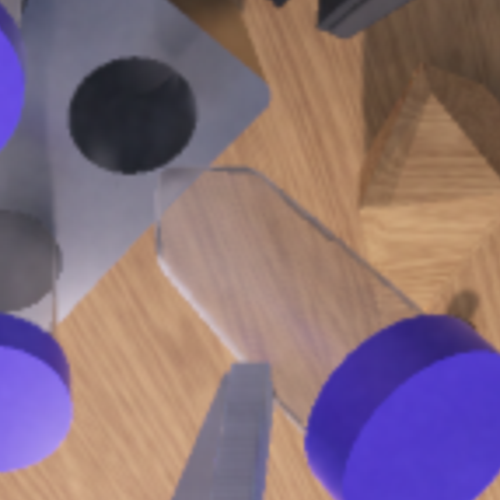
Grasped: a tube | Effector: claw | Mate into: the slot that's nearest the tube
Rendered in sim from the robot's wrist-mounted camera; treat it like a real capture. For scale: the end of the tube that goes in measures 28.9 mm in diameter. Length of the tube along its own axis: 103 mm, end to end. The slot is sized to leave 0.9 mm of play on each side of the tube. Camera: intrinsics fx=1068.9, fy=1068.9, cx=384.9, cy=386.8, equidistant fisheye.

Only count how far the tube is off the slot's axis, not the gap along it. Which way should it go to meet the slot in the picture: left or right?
Left
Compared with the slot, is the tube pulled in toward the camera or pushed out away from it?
Pushed out
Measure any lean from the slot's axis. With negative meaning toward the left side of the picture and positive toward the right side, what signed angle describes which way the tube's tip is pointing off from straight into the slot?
-19°
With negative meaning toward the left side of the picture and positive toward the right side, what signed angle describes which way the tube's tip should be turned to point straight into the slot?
+19°
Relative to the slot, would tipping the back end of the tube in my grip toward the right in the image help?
No
